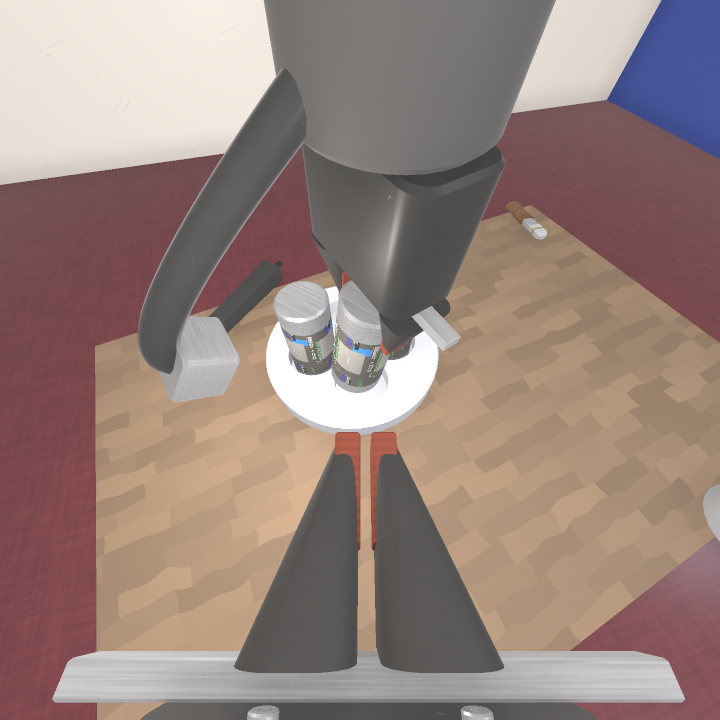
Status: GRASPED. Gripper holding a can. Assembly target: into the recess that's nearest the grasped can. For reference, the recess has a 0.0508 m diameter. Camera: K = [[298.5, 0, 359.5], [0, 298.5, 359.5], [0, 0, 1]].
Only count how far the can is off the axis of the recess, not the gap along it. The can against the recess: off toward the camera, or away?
toward the camera
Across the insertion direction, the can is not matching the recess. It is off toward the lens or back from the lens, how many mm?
Toward the lens, 3 mm.
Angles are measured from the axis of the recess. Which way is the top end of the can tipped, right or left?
It's tipped right.
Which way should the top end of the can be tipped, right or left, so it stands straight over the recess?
It should be tipped left.
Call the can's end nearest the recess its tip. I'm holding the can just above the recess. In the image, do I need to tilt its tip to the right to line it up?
Yes
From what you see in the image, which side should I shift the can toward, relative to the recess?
The right
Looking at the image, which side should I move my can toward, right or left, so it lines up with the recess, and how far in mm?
Right, 5 mm
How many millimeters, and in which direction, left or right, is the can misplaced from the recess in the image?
5 mm, left
